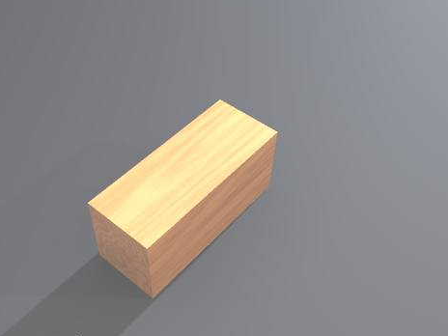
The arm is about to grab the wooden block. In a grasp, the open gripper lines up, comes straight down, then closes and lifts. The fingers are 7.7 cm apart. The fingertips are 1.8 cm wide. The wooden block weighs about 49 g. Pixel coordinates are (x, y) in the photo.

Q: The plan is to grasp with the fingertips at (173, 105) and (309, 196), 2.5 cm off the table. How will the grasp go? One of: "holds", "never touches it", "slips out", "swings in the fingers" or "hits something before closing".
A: holds
